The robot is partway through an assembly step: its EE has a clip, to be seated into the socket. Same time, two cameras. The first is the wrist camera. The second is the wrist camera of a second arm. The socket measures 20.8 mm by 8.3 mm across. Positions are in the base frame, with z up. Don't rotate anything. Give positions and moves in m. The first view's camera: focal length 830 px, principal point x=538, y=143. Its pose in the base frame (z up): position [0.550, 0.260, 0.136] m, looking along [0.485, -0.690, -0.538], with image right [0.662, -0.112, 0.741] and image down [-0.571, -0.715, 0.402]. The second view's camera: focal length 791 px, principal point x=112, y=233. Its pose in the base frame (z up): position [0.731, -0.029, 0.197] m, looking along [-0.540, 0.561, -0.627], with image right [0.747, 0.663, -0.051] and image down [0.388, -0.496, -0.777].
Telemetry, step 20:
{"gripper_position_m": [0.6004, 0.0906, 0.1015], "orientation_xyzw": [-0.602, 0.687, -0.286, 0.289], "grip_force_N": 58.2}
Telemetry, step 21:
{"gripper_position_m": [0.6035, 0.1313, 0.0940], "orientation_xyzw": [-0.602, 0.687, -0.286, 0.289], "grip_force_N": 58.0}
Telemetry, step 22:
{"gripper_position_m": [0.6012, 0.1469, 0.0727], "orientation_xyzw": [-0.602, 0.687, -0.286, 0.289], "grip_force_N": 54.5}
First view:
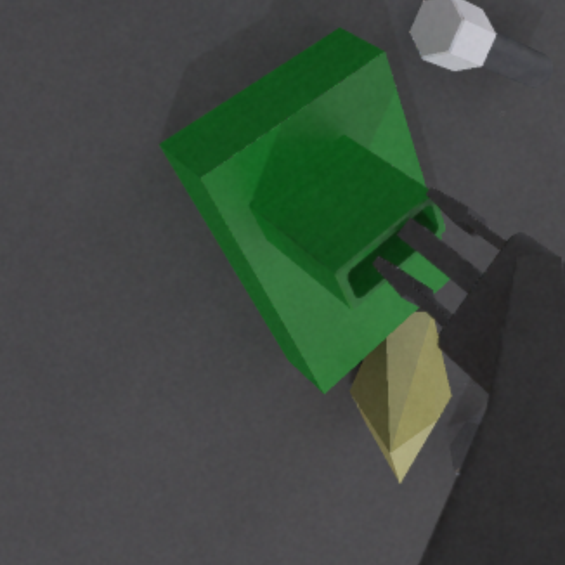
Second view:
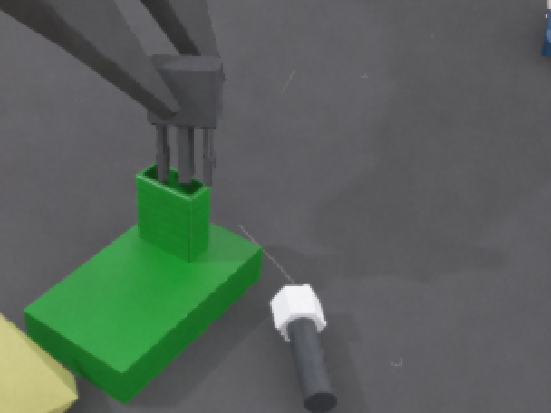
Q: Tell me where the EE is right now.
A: [0.6012, 0.1469, 0.0727]
